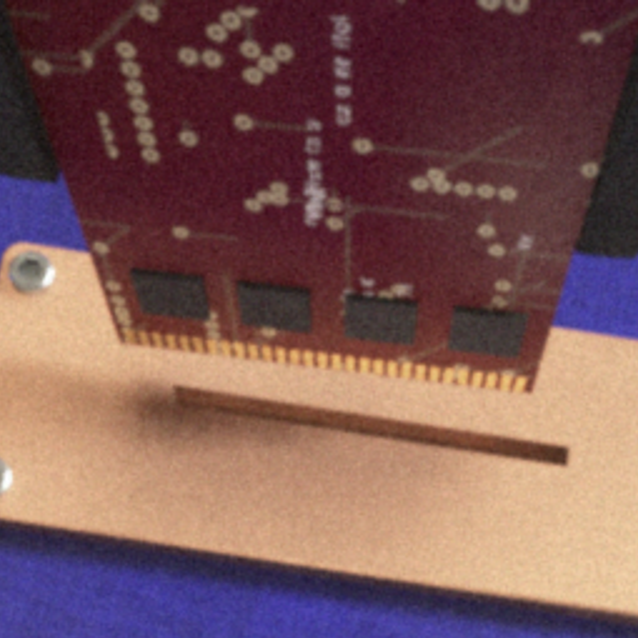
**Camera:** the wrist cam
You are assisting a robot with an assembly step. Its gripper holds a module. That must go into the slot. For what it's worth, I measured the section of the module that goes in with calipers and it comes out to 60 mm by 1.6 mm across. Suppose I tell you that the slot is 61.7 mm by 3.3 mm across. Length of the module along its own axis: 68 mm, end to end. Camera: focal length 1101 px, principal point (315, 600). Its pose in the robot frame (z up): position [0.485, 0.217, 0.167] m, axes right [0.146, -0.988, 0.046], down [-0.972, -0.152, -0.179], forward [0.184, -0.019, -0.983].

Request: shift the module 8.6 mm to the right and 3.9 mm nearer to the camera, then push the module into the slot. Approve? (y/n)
No. Swing the module's rear end 6° to the right and 9° nearer to the camera, pivoting on its leading end. Then make that move, and slide it straight in.

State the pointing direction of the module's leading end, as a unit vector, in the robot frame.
[-0.16, -0.10, -0.98]

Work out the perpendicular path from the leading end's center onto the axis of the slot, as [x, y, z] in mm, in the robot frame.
[-4.4, -8.4, 0.0]

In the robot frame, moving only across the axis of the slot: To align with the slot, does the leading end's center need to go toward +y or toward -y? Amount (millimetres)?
-y, 8.4 mm
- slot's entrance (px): (370, 425)
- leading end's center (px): (323, 364)
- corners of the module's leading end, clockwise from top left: (129, 335), (525, 384), (524, 393), (126, 345)
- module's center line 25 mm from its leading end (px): (319, 252)
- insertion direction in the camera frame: [-0.05, 0.18, 0.98]
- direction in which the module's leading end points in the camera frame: [0.03, 0.35, 0.94]
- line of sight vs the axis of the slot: 20°
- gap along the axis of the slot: 10.3 mm
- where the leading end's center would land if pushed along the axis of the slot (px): (320, 390)
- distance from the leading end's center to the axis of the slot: 9.5 mm
